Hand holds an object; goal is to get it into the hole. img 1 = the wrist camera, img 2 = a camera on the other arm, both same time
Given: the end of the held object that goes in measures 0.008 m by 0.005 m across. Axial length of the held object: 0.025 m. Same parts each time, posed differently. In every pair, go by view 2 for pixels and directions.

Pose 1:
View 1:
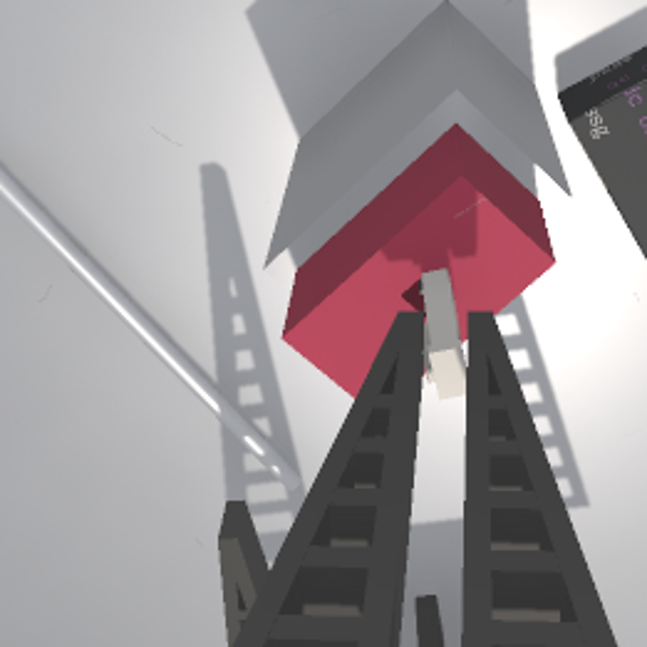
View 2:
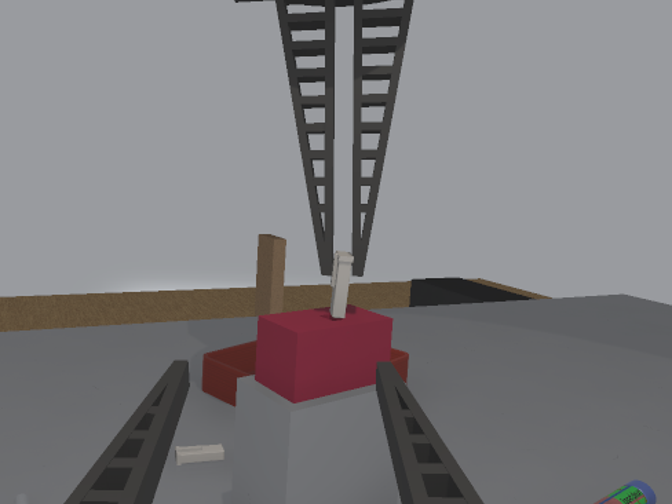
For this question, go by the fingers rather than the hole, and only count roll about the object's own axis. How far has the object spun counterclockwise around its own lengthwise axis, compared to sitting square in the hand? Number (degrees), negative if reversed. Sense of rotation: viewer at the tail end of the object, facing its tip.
9
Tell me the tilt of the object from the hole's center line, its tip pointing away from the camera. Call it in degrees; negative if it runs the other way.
3
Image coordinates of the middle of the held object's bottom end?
(337, 315)
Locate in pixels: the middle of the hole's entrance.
(331, 317)

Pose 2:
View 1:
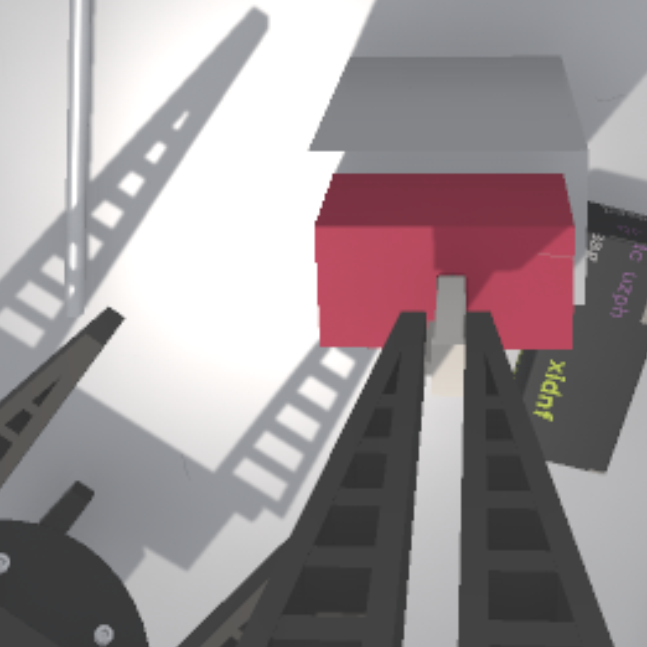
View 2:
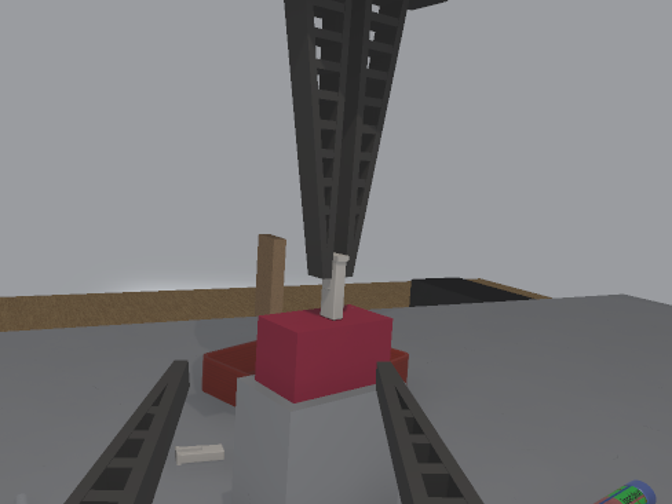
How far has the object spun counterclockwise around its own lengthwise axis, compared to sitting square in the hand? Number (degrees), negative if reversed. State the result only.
0
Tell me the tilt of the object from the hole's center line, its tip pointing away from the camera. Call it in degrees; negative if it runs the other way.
0
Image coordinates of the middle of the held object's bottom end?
(331, 317)
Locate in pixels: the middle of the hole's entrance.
(331, 317)

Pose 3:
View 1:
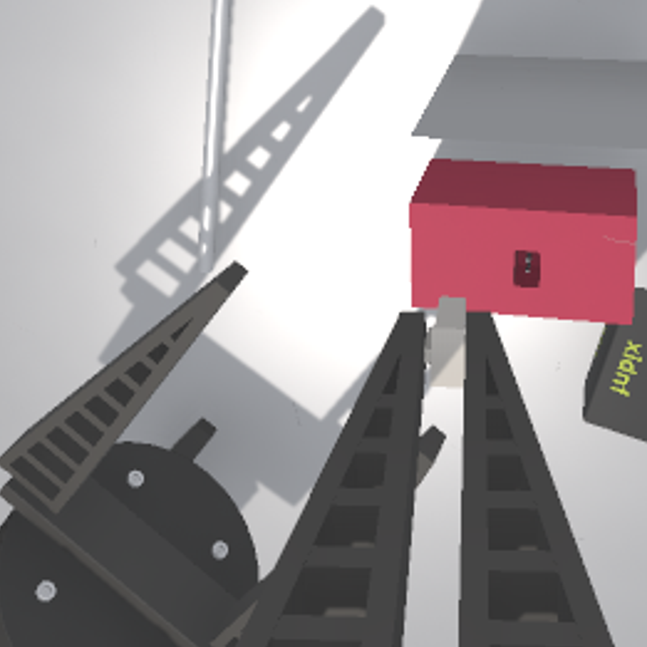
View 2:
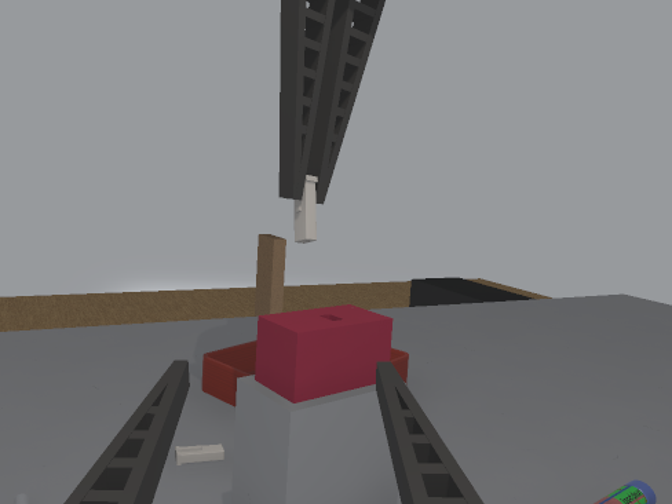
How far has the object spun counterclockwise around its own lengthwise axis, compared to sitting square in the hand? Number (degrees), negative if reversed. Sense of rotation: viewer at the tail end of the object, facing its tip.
-2
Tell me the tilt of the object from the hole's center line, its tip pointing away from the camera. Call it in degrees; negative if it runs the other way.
-17
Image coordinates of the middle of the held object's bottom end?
(305, 241)
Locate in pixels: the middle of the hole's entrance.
(331, 317)

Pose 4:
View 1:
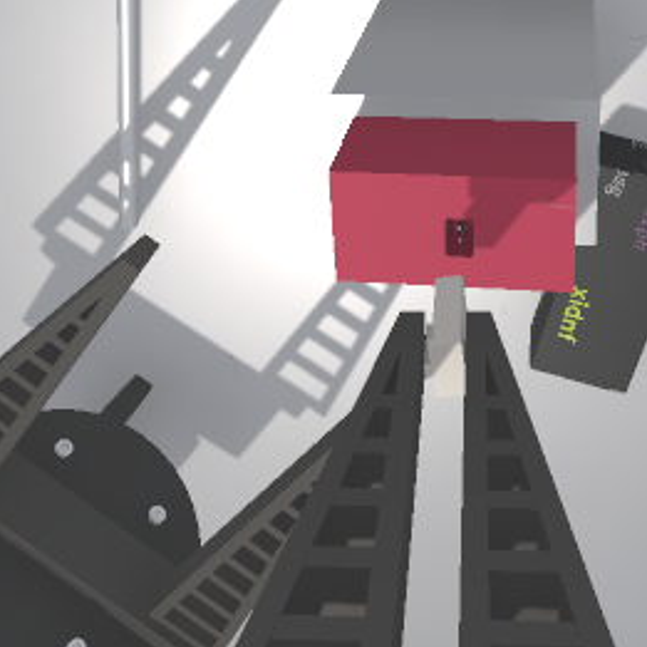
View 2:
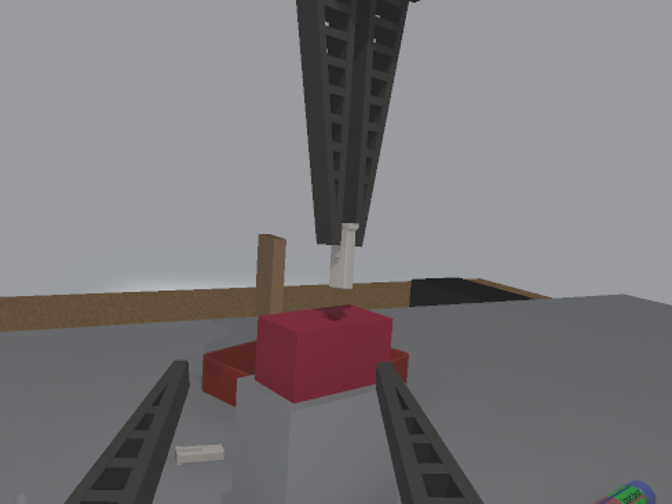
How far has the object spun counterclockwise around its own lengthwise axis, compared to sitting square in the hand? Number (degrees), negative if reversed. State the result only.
6
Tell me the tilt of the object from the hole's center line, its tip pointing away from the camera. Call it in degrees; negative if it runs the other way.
-8
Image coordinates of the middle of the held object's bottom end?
(340, 288)
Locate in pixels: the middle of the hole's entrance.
(331, 317)

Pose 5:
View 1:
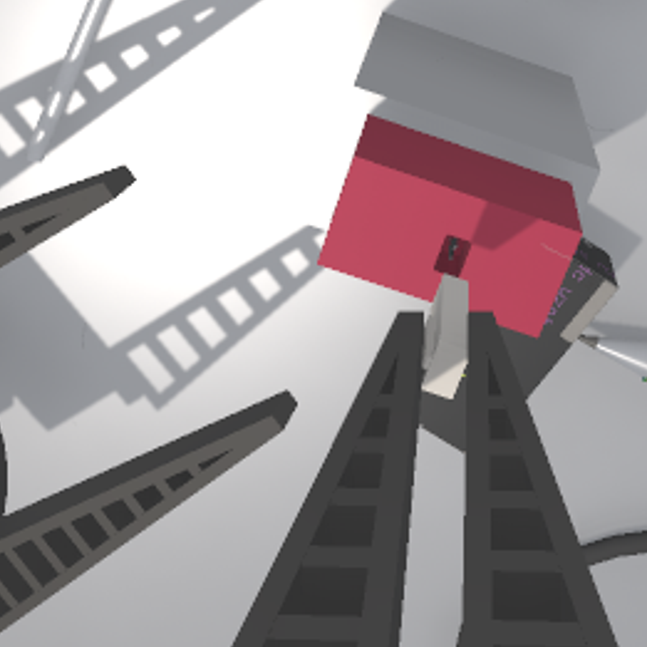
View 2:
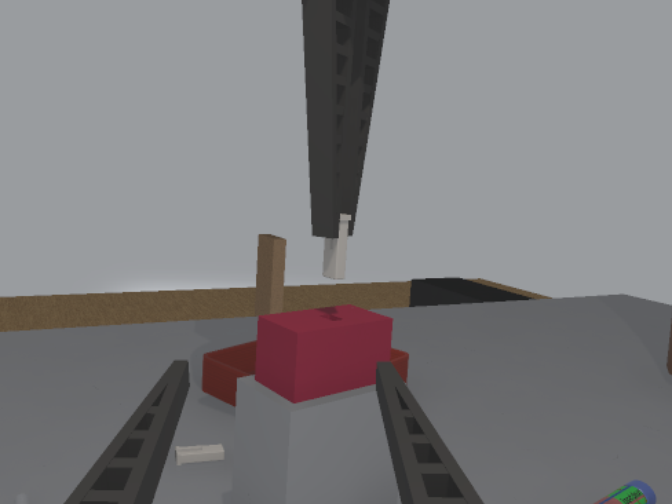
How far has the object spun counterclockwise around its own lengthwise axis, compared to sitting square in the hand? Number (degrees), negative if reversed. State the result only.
-20
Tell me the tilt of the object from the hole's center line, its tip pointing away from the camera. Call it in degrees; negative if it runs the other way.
0
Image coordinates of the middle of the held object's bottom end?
(333, 277)
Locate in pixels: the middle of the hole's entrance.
(331, 317)

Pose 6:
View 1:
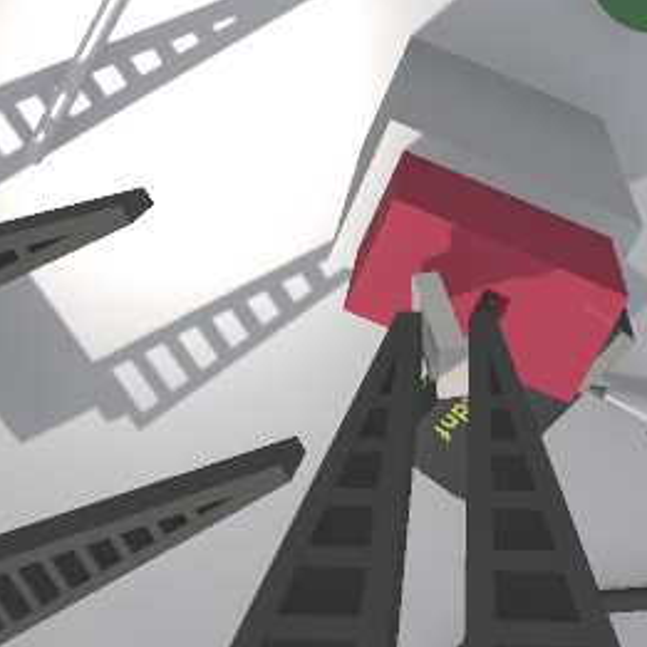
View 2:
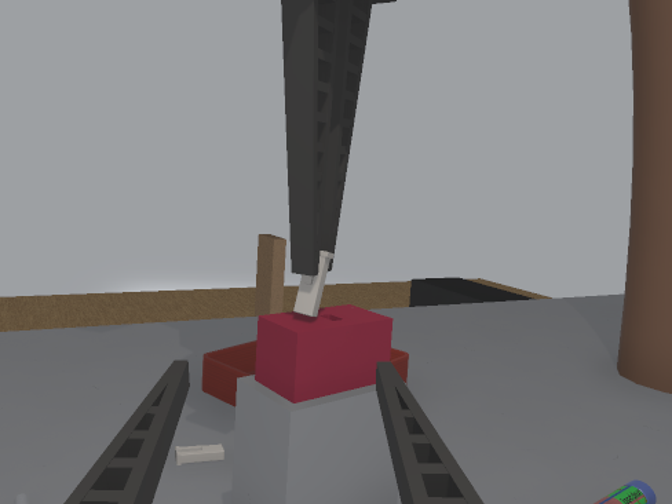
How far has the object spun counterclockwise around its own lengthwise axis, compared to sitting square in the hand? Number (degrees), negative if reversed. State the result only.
-1
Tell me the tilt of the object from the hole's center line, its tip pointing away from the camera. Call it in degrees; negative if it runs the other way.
-11
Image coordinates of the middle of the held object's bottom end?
(305, 314)
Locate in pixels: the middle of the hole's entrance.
(331, 317)
